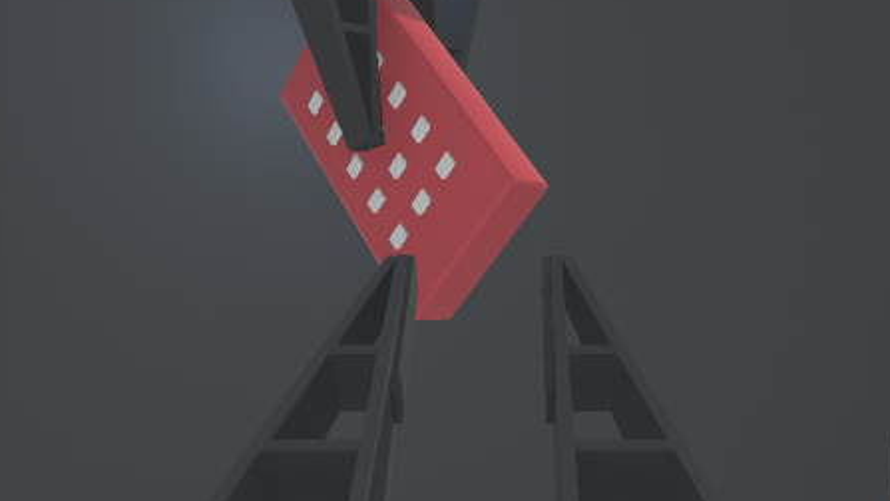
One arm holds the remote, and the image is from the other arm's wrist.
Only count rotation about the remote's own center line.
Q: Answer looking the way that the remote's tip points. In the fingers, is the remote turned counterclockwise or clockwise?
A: counterclockwise
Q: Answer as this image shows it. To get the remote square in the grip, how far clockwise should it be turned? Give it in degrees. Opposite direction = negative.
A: -5
